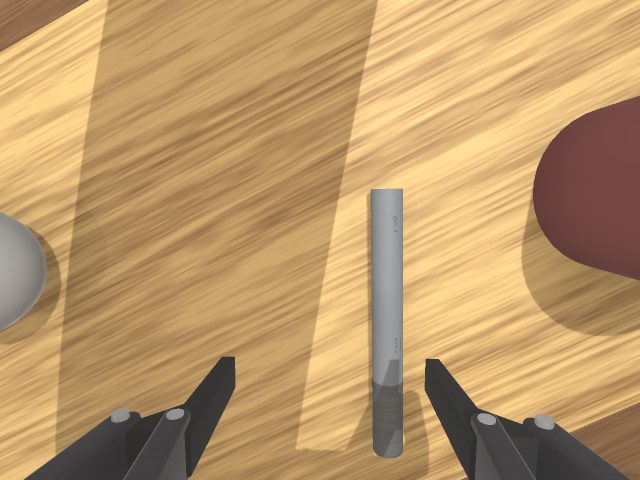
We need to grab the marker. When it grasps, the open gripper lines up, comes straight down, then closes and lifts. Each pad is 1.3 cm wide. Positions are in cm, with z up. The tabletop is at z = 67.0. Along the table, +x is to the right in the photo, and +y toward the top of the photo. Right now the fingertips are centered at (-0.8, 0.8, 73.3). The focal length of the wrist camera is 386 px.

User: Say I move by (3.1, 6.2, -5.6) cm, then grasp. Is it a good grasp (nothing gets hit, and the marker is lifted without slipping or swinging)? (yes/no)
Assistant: yes

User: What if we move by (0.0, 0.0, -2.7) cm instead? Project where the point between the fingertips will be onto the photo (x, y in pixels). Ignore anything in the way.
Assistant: (329, 346)
